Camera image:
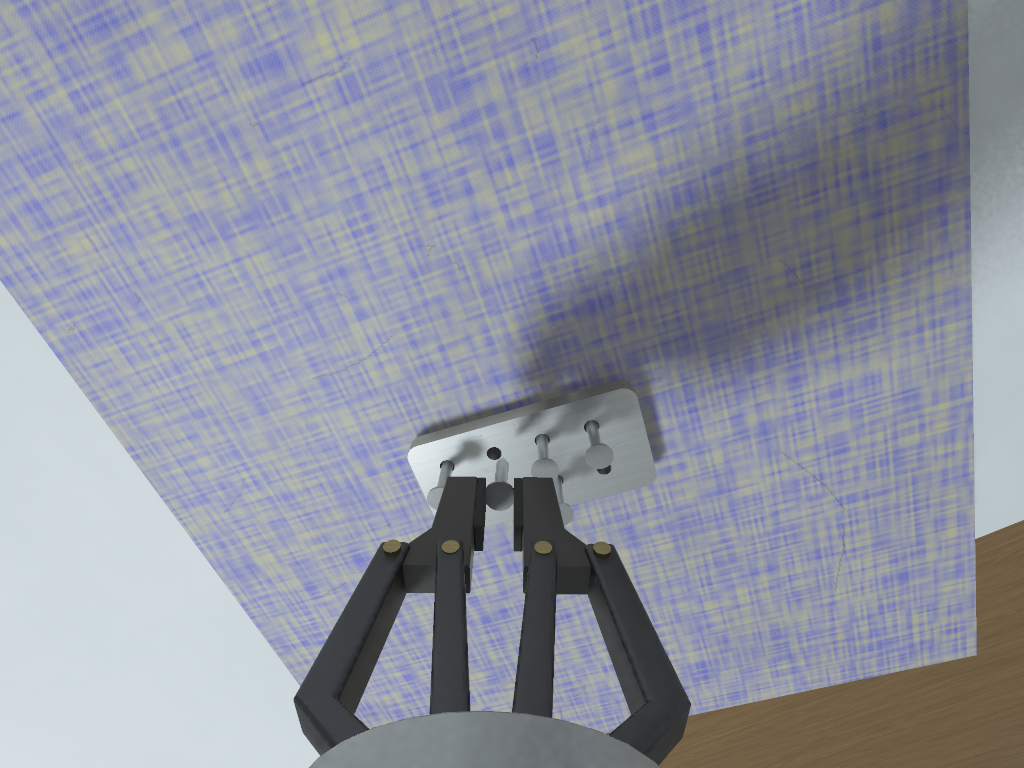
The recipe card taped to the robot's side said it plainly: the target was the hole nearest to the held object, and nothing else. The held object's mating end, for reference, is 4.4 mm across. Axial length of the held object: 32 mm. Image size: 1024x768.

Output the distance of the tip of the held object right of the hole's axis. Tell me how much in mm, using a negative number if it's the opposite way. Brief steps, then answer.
Tip at [503, 458], hole at [494, 453]
Gap along the axis ≈ 10.1 mm
Pushed straight in, it lands at [503, 443]
Its miss has a component of 8.9 px right
Scale that way ≈ 2.64 px/mm
Offset = 8.9 / 2.64 = 3.4 mm
Final answer: +3.4
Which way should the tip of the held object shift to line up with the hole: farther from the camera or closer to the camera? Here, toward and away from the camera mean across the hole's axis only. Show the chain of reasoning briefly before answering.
Tip at [503, 458], hole at [494, 453]
Gap along the axis ≈ 10.1 mm
Pushed straight in, it lands at [503, 443]
Its miss has a component of 10.3 px closer to the camera
Scale that way ≈ 2.28 px/mm
Offset = 10.3 / 2.28 = 4.5 mm
Final answer: Farther
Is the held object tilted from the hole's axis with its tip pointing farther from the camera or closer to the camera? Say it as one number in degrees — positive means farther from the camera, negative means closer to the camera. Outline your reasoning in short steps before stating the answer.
If it were straight, the held object would be seen about 32° from end-on
It's seen about 21° from end-on
Its tail end leans 32 - 21 = 11° closer to the camera, so its tip points farther from the camera
Final answer: +11
